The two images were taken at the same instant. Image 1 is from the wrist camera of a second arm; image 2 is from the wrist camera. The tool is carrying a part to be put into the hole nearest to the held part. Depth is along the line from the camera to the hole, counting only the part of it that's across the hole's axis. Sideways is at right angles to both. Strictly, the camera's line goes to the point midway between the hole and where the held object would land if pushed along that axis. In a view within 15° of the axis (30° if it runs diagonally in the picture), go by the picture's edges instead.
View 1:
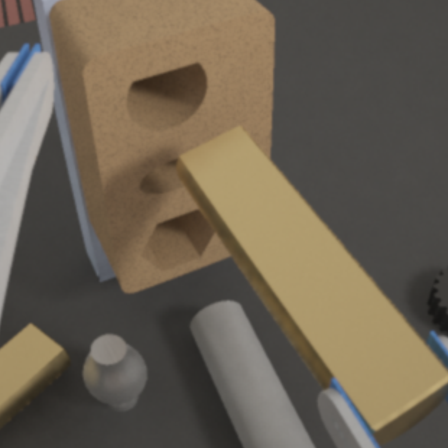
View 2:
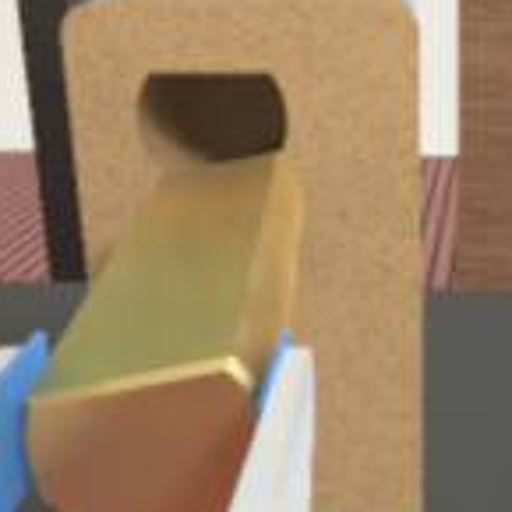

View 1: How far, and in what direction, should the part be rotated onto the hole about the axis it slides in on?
11 degrees clockwise

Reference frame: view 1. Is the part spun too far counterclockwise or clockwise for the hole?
Counterclockwise

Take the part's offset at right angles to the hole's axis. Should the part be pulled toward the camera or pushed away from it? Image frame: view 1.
pulled
